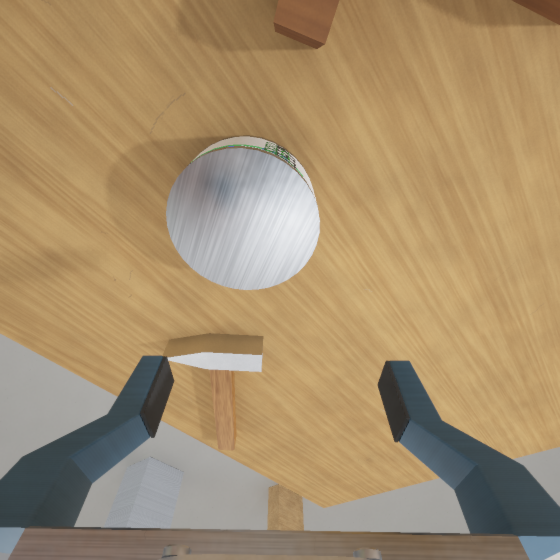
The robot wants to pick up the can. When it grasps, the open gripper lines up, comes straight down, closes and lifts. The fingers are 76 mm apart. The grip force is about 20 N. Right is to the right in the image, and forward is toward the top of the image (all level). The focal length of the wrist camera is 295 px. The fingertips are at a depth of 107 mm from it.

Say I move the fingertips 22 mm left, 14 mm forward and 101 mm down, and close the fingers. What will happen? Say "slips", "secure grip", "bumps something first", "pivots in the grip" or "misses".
bumps something first

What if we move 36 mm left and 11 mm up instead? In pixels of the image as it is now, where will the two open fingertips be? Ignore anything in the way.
[53, 394] and [282, 398]

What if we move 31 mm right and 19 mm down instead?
[260, 330] and [443, 334]

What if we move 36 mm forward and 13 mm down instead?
[160, 266] and [391, 271]

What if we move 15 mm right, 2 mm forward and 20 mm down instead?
[221, 327] and [404, 330]

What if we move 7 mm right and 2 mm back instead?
[192, 373] and [400, 377]

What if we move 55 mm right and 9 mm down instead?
[321, 350] and [517, 354]

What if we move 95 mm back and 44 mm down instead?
[221, 405] and [334, 407]

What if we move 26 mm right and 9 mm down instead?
[245, 350] and [442, 354]
